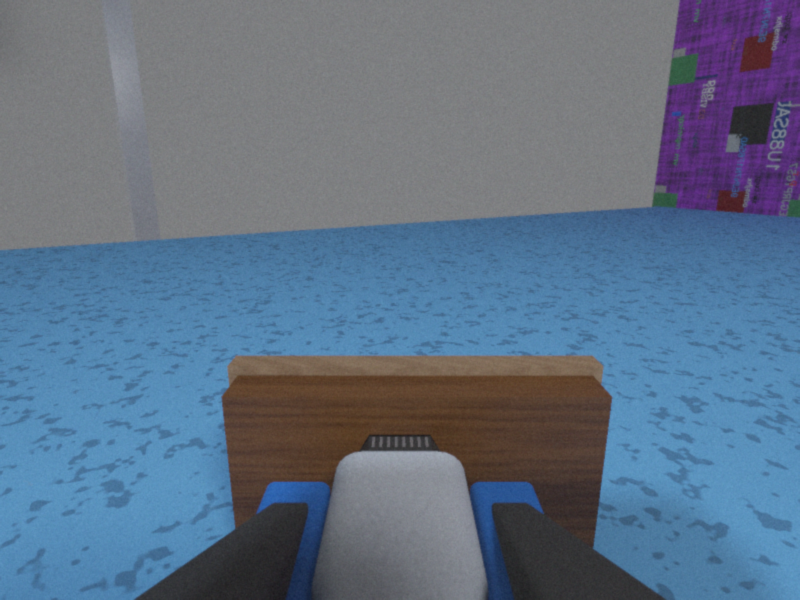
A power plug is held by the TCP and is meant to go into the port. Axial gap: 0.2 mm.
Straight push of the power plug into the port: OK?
Yes. It's lined up and straight, so guide it straight in.
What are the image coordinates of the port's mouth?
(399, 460)
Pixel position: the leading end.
(400, 461)
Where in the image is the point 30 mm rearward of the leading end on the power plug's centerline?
(399, 586)
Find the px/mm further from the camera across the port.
4.4
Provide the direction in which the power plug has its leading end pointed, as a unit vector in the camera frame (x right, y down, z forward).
[0.00, -0.27, 0.96]
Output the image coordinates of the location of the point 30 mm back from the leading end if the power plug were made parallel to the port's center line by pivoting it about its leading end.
(400, 586)
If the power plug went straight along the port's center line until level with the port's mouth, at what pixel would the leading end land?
(400, 460)
